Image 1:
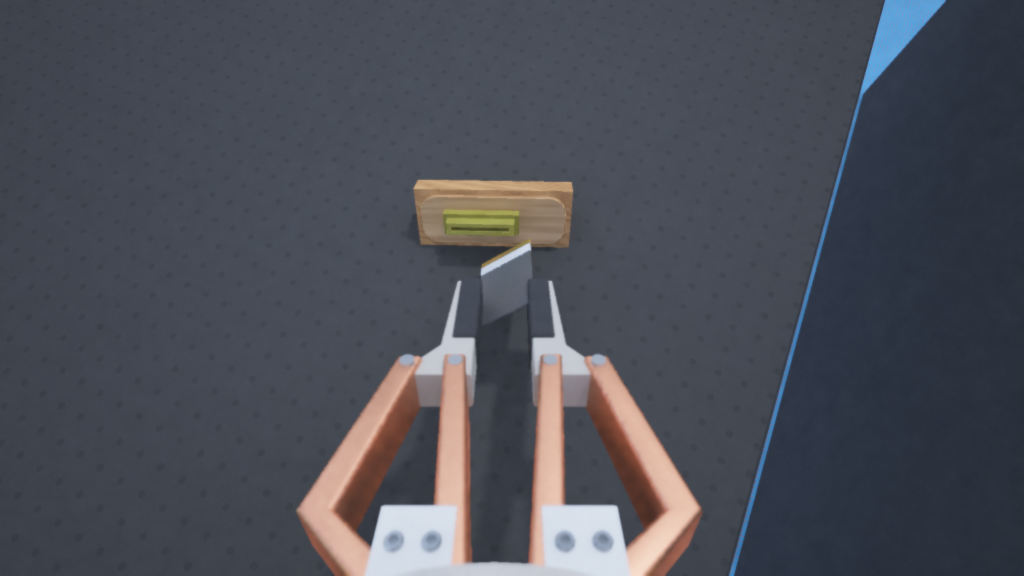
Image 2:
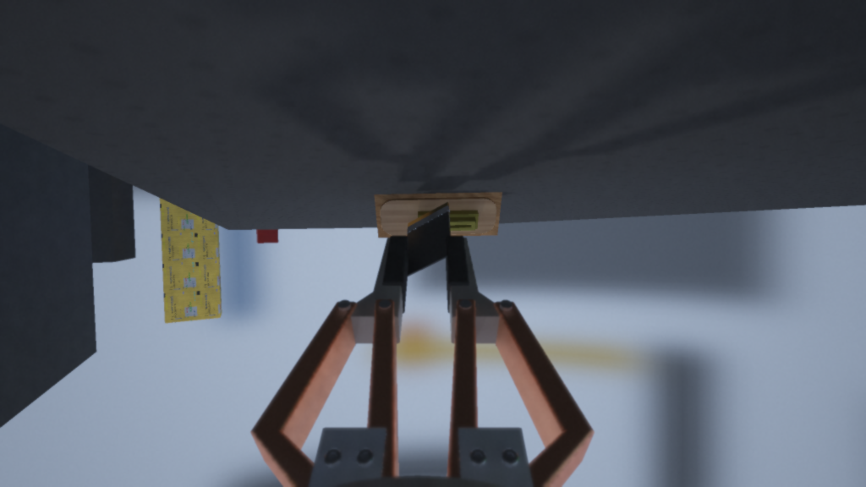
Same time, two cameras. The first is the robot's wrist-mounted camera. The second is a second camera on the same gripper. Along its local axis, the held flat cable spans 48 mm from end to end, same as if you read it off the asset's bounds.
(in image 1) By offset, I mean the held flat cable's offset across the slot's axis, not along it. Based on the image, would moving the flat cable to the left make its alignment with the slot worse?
No
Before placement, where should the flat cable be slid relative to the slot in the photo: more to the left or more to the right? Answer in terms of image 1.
It should be slid more to the left.
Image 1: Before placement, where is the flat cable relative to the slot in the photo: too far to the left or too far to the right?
It's too far to the right.
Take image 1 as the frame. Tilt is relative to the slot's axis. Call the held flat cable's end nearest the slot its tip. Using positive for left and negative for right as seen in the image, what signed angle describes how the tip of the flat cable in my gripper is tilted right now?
2°
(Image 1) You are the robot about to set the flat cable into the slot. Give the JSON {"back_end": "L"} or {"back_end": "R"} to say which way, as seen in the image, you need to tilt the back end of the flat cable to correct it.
{"back_end": "L"}
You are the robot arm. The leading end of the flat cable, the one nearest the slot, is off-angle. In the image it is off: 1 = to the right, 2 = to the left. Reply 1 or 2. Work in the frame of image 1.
2
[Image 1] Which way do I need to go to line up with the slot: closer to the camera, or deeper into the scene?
Closer to the camera.
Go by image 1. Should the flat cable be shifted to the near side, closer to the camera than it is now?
Yes
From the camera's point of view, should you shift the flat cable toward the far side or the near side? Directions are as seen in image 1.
The near side
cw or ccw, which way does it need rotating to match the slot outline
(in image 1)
cw
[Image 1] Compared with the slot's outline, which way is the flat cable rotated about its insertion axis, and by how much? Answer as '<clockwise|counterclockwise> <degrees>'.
counterclockwise 32
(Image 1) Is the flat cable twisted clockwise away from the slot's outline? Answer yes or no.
No
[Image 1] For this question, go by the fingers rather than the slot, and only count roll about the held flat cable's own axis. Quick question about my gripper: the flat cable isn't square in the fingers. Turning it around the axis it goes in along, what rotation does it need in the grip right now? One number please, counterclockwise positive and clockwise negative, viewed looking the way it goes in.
-32°
